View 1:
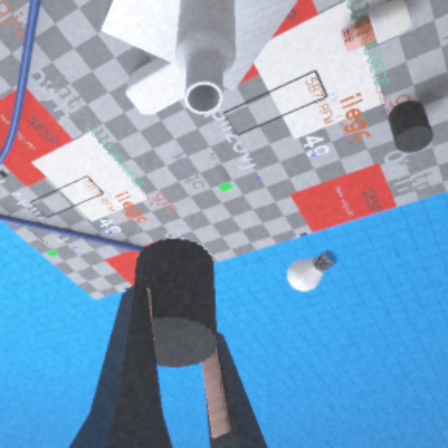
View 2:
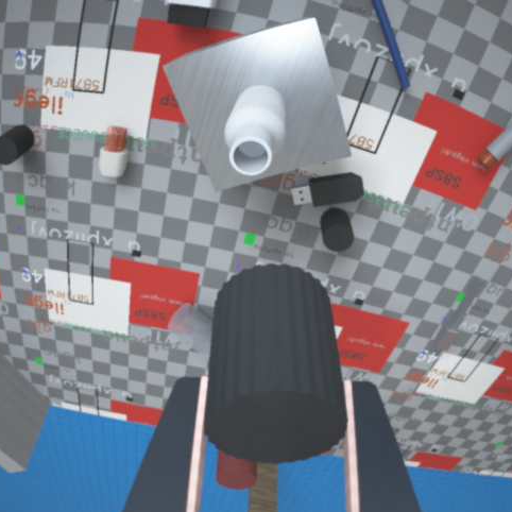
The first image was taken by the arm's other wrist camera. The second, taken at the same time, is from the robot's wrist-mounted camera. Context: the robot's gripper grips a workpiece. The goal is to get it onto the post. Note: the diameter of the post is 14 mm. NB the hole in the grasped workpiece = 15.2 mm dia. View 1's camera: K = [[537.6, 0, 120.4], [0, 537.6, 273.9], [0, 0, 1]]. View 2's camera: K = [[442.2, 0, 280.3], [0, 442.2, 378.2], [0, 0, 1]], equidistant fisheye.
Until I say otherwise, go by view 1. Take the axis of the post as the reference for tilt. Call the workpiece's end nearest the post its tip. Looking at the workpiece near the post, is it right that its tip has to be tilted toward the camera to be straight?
Yes
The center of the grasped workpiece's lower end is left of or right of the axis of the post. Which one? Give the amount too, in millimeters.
6.2 mm left
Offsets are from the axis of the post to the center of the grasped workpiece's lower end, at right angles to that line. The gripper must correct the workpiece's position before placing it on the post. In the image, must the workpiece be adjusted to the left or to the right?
To the right
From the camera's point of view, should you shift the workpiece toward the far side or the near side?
The far side
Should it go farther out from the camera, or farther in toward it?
Farther out from the camera, 6.1 mm.
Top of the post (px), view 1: (203, 98)
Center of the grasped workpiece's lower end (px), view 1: (174, 265)
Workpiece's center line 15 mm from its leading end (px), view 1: (173, 310)
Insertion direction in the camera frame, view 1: [0.11, -0.80, 0.59]
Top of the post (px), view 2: (250, 156)
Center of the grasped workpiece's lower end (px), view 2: (272, 308)
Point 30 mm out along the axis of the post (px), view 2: (243, 191)
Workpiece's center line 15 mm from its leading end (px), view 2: (274, 376)
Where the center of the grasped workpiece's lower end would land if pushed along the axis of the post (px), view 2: (277, 157)
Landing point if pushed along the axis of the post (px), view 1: (186, 83)
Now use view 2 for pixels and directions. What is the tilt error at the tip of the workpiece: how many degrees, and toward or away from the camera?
5.1° toward the camera
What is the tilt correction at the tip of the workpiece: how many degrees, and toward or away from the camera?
5.1° away from the camera
